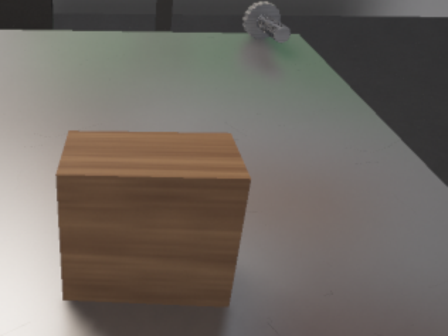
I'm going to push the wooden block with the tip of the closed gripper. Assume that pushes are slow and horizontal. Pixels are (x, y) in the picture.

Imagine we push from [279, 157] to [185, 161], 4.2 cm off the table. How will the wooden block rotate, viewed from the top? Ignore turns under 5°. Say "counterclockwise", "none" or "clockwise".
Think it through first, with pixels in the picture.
In the picture, it goes mostly left.
The center of mass is at [146, 216]. Projected to the push's height, it's at [148, 179].
The push's line passes above the center of mass.
Pushing left, above the center of mass, turns it counterclockwise.
Answer: counterclockwise
